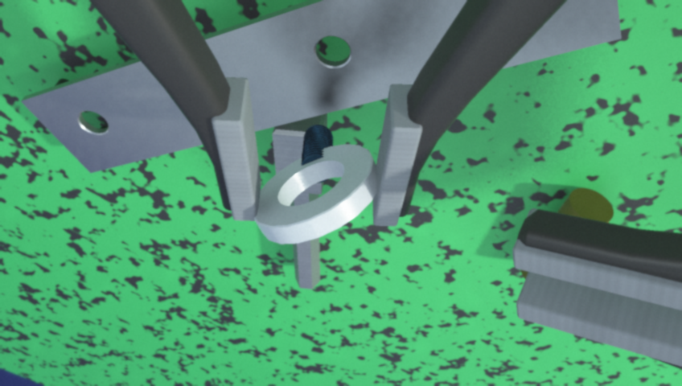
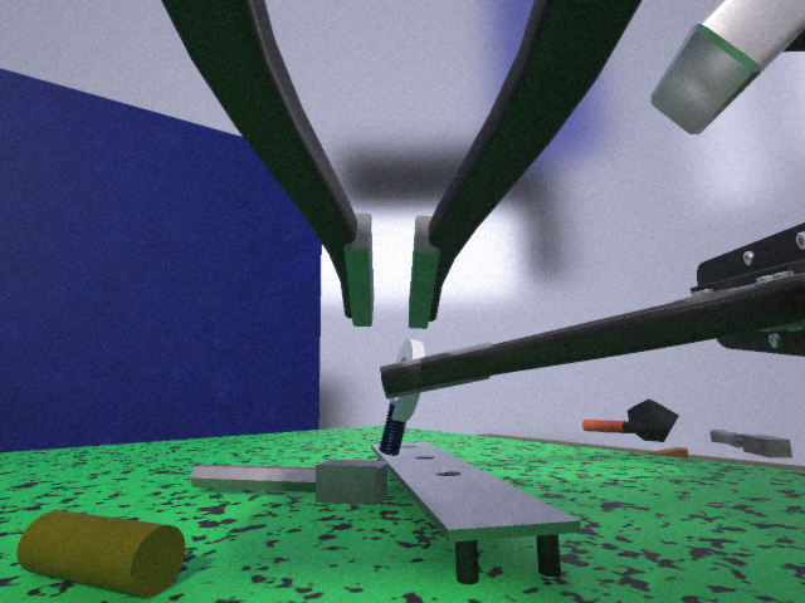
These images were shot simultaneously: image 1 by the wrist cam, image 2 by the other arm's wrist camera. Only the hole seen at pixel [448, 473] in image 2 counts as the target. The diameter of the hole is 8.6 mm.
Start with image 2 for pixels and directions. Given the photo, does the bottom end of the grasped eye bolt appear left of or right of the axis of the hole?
Left
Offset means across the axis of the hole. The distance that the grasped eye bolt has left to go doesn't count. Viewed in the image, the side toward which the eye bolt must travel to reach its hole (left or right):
Right
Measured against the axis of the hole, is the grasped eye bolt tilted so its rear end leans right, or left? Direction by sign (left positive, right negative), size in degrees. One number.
-15
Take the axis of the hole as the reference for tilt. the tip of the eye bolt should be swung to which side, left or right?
right
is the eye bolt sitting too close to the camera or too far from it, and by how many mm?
too far from the camera, 7.5 mm
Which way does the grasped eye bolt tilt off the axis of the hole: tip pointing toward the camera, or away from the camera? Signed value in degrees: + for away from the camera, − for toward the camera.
10
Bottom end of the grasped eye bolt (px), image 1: [318, 137]
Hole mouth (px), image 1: [332, 52]
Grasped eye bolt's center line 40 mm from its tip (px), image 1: [313, 222]
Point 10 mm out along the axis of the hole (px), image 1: [327, 77]
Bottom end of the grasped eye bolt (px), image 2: [388, 451]
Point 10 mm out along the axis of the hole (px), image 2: [447, 444]
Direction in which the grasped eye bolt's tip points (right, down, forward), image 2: [-0.23, 0.97, 0.01]
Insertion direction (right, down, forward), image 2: [0.02, 0.98, -0.18]
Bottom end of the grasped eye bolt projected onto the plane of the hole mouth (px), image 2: [389, 470]
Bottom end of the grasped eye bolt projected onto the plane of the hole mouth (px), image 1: [322, 121]
